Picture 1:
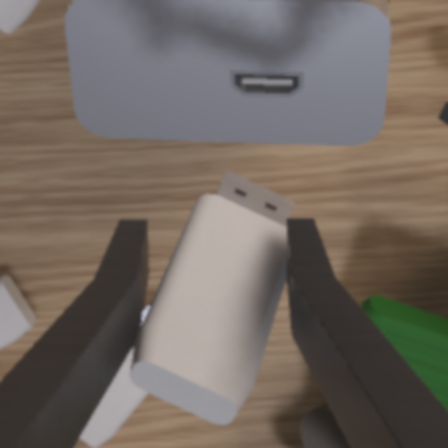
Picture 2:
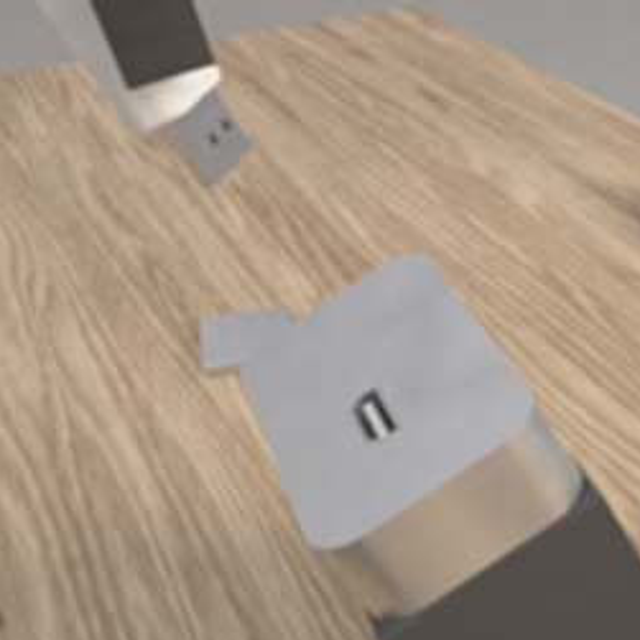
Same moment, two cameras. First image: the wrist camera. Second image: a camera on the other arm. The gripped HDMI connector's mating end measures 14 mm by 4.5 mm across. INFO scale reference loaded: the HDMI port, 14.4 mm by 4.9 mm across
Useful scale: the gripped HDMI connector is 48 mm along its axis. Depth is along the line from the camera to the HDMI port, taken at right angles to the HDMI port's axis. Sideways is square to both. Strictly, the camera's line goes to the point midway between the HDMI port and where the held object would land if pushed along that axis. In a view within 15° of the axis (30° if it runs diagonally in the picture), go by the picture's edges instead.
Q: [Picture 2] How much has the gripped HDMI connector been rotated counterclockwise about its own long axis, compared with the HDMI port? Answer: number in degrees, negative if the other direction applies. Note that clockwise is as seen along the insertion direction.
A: -21
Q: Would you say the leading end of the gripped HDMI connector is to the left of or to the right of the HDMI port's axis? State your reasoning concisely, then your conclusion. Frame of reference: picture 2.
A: Tip at (226, 169), HDMI port at (372, 416)
Gap along the axis ≈ 41.8 mm
Pushed straight in, it lands at (394, 402)
Its miss has a component of 25.4 px right
Scale that way ≈ 6.51 px/mm
Offset = 25.4 / 6.51 = 3.9 mm
=> Right
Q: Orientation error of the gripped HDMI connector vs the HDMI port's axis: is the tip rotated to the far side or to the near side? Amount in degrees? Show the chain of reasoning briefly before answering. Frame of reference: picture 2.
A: If it were straight, the gripped HDMI connector would be seen about 73° from end-on
It's seen about 83° from end-on
Its tail end leans 83 - 73 = 10° to the far side, so its tip points to the near side
=> Near side, 10°
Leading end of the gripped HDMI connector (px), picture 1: (256, 193)
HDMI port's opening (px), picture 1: (266, 83)
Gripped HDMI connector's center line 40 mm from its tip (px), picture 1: (197, 354)
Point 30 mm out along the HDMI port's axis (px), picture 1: (259, 169)
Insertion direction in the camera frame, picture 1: [0.07, -0.53, 0.84]
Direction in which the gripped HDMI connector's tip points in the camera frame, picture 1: [0.25, -0.52, 0.81]
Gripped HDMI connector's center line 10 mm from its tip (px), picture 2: (177, 99)
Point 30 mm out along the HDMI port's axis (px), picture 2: (255, 258)
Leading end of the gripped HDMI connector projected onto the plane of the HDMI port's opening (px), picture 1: (267, 69)
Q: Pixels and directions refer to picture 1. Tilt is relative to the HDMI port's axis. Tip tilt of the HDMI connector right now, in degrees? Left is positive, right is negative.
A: -11°
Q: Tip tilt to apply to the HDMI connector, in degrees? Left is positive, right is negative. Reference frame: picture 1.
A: +11°
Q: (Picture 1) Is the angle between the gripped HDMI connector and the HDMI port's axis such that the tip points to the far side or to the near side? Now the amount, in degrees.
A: Near side, 1°
